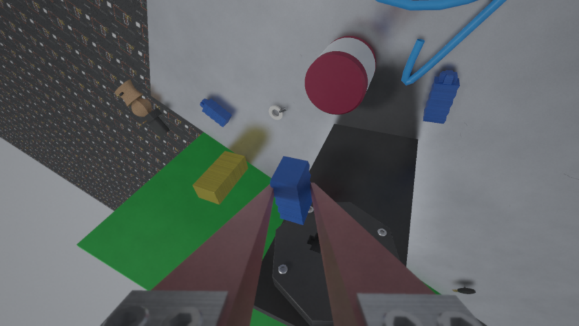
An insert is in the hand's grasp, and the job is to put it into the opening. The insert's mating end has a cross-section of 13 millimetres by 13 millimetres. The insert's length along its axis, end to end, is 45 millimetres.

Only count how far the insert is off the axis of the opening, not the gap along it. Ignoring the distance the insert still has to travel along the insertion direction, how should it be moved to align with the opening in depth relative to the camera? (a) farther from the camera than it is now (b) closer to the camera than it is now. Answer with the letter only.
b
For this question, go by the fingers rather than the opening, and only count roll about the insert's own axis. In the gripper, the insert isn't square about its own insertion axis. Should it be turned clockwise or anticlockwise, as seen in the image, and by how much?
anticlockwise, 20.8°
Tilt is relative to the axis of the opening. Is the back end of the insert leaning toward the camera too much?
Yes
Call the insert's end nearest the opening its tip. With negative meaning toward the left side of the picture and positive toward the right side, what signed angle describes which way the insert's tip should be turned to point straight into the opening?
-3.3°
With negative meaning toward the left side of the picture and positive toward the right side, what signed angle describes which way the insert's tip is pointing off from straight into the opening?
+3.3°
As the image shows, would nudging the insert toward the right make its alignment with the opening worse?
No
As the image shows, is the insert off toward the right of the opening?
No
